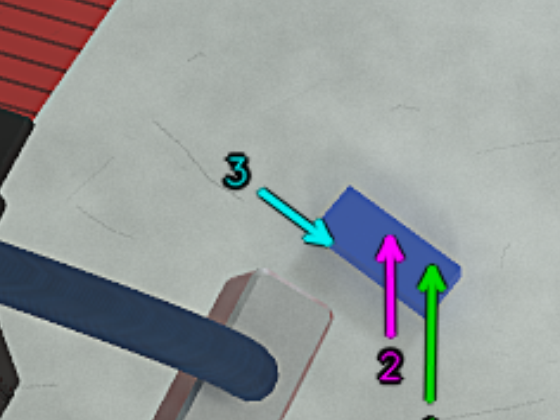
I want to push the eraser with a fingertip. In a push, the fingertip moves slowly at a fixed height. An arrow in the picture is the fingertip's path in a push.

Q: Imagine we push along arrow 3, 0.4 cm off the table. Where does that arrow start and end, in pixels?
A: From (262, 192) to (328, 241)

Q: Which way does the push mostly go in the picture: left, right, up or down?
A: right

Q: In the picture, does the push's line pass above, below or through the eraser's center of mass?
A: Below it

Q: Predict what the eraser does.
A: It slides, and turns counterclockwise by about 5° (seen from above).
